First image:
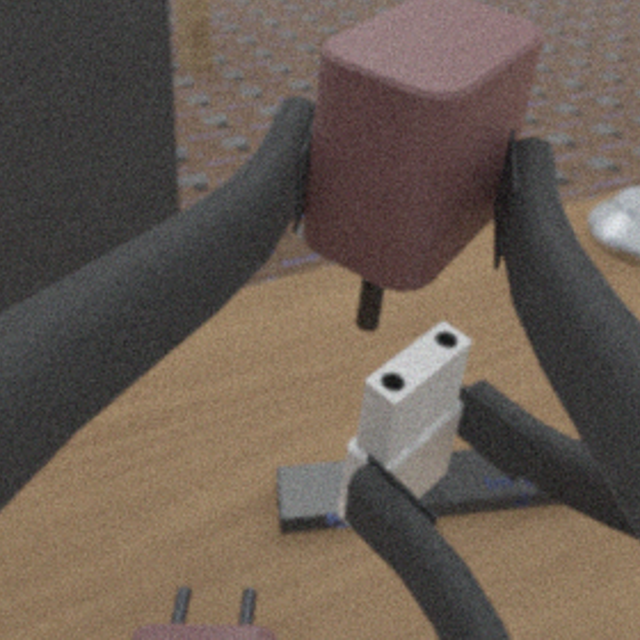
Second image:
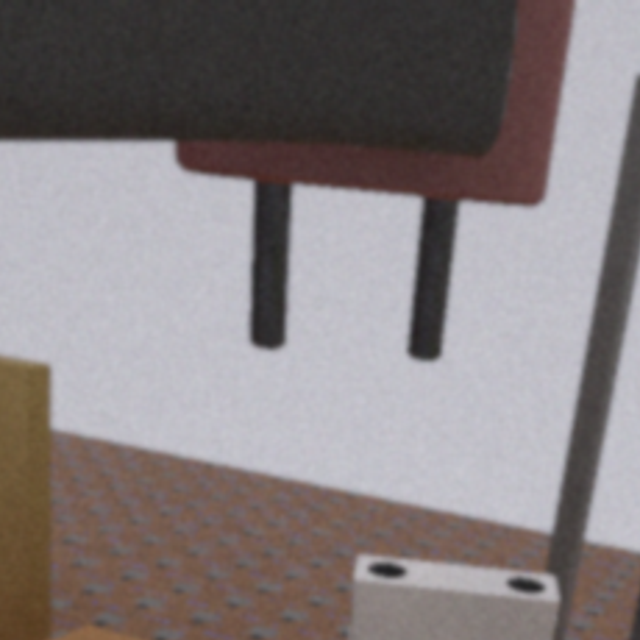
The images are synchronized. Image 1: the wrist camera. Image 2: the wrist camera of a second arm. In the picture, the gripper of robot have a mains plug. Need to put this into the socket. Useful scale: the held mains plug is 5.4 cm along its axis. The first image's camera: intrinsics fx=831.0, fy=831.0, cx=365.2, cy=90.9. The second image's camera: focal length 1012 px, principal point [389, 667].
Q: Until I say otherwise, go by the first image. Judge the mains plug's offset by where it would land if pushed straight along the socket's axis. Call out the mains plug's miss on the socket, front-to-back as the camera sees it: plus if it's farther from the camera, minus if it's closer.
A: -15.4 mm
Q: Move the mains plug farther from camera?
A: Yes
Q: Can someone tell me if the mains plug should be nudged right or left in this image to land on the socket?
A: It should be nudged right.
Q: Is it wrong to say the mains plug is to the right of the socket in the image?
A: Yes
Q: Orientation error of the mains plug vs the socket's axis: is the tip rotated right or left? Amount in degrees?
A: 0.0 degrees
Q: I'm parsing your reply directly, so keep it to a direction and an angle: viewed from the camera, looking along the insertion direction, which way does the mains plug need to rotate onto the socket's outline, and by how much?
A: clockwise 9.1°
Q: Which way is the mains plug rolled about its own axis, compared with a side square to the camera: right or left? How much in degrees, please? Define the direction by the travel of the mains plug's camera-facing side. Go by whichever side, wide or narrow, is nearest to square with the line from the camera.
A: 24.7 degrees left
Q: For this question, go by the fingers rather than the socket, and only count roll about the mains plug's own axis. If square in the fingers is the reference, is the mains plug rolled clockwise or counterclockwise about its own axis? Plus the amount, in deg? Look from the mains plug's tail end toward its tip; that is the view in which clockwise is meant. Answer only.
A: 25.3 degrees clockwise
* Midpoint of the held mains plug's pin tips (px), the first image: [394, 298]
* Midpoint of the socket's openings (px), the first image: [420, 359]
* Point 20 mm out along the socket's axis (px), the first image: [435, 289]
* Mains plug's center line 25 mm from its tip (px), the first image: [413, 188]
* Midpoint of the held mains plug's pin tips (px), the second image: [346, 352]
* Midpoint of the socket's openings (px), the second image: [456, 577]
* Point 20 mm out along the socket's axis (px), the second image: [476, 433]
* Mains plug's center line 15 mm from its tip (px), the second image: [356, 218]
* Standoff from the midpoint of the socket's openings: 28.6 mm
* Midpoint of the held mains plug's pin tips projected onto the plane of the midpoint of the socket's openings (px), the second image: [330, 569]
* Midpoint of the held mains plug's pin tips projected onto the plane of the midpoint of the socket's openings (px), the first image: [375, 405]
